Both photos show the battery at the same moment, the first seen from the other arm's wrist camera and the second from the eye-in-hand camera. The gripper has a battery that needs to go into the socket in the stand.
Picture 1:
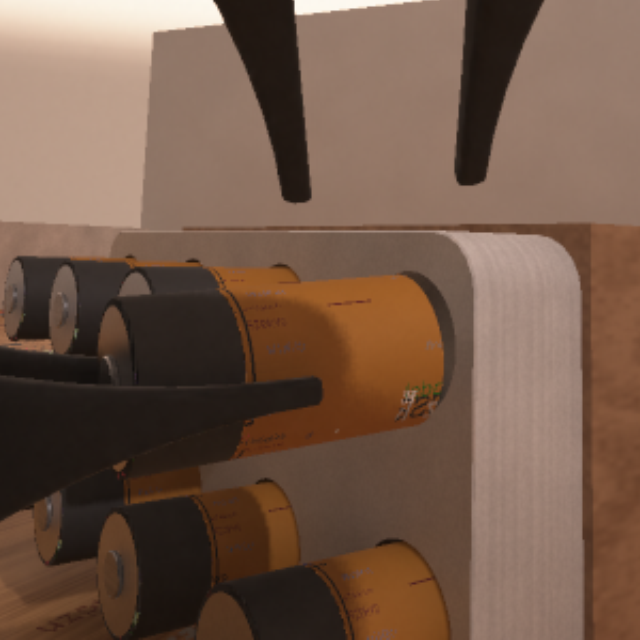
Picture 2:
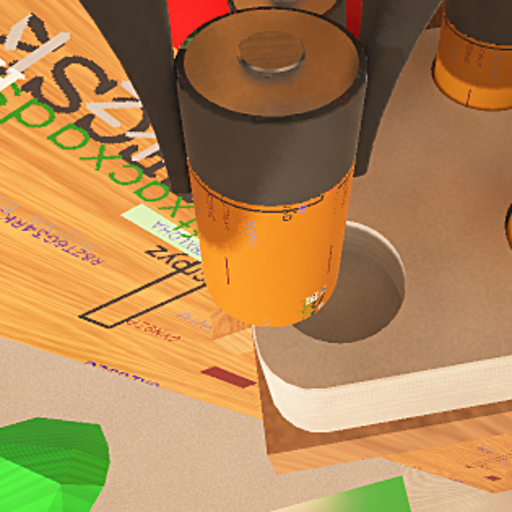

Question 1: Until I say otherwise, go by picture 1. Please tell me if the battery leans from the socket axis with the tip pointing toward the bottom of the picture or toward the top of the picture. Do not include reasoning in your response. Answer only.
Up

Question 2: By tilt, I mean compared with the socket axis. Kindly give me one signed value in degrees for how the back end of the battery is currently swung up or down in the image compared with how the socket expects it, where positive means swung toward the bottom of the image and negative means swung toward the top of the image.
+3°

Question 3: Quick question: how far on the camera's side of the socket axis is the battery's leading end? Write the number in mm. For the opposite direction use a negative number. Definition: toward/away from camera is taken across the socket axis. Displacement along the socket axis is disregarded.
13.1

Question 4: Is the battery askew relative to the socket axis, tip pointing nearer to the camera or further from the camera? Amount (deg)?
Nearer, 7°
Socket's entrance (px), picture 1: (408, 343)
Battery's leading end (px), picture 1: (403, 348)
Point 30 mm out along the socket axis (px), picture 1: (274, 350)
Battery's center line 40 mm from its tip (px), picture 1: (180, 378)
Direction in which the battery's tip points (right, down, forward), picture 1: [0.86, 0.02, 0.50]
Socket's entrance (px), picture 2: (337, 277)
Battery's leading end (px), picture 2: (270, 265)
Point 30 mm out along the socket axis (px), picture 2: (334, 196)
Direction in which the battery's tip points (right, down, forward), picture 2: [0.00, 0.71, 0.71]
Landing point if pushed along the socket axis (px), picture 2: (276, 292)
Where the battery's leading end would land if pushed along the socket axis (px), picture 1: (452, 345)

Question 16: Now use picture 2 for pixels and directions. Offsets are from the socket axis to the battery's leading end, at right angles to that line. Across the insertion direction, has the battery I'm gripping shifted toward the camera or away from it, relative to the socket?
It has shifted toward the camera.

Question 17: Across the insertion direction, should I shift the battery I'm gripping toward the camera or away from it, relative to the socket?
I should shift it away from the camera.
